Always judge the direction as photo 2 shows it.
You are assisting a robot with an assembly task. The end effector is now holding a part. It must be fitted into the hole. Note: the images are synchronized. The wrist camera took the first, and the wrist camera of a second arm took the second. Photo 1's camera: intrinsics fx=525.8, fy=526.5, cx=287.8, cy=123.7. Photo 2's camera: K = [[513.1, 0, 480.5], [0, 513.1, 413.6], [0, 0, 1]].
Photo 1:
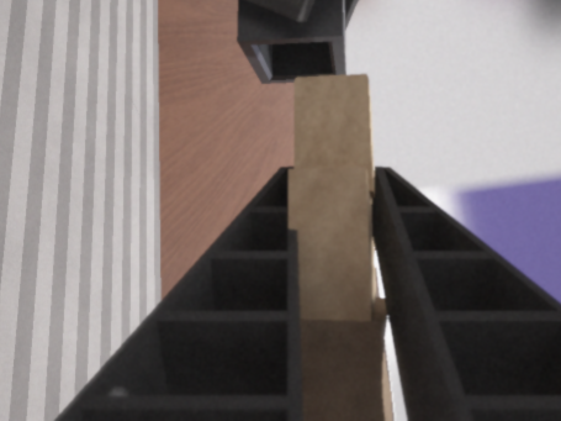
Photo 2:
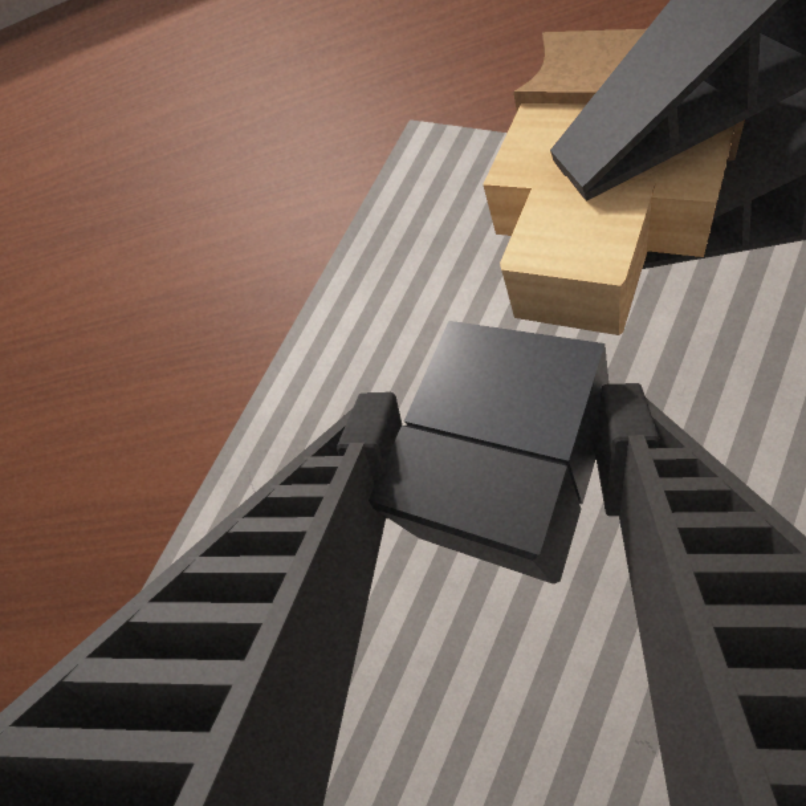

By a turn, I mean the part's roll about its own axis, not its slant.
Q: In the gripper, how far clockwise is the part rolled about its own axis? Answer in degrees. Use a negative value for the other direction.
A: 10
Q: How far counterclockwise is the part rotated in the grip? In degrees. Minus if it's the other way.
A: -10
